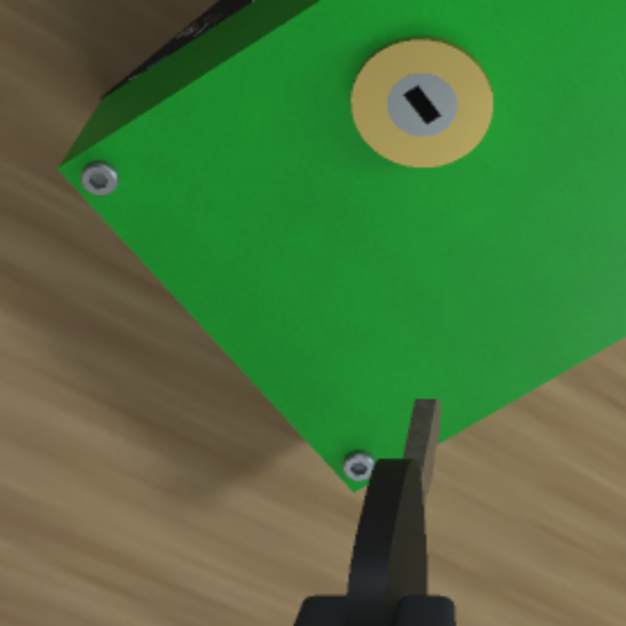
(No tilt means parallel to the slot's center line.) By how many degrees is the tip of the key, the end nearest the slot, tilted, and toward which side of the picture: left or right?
4° to the right

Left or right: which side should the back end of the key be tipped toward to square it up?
Right

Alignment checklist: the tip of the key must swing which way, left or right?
left

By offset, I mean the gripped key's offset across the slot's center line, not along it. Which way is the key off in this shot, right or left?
It's off to the right.

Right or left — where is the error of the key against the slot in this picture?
Right

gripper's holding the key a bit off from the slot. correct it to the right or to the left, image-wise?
to the left

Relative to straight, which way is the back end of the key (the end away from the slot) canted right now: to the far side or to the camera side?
Far side

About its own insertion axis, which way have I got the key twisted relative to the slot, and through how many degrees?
Clockwise, through 32 degrees.

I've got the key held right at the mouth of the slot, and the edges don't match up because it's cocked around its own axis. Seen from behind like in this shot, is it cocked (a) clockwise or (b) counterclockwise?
a

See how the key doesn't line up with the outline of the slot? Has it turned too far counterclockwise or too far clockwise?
clockwise
